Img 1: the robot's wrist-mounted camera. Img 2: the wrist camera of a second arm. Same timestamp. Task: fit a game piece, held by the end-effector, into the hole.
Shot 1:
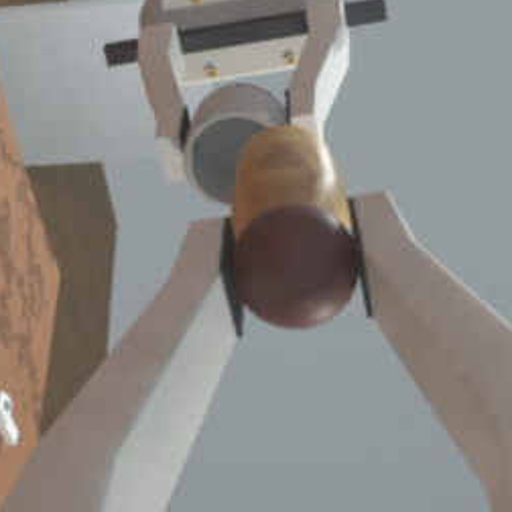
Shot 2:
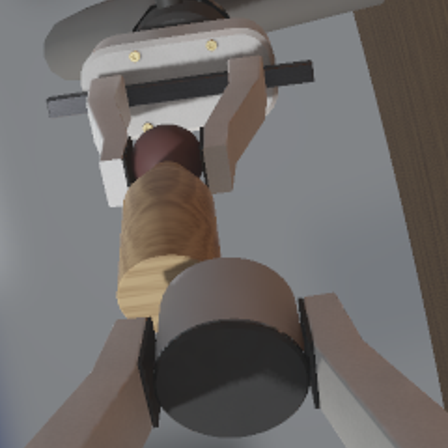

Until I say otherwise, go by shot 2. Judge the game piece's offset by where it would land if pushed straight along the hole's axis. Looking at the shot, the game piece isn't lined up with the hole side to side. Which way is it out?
Left

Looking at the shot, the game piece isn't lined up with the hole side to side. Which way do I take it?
Right

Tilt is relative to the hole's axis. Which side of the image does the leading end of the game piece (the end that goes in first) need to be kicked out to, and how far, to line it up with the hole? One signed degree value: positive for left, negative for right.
4°

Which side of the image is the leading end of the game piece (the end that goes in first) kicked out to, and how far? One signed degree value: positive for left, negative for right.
-4°

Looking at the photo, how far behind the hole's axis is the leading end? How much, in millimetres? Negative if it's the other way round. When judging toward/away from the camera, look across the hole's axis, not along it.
2.8

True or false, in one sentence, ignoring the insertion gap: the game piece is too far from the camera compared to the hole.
True, it is too far from the camera.

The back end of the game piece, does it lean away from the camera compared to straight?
No

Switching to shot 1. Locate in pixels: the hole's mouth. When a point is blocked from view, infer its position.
(237, 162)

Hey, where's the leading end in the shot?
(285, 171)

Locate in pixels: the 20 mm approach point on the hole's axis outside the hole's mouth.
(233, 193)

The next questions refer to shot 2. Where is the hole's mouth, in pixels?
(228, 314)

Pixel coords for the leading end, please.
(171, 298)

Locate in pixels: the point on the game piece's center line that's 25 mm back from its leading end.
(169, 236)

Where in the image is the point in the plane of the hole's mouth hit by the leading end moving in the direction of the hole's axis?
(169, 323)

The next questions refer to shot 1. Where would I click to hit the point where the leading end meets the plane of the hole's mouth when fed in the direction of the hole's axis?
(285, 156)
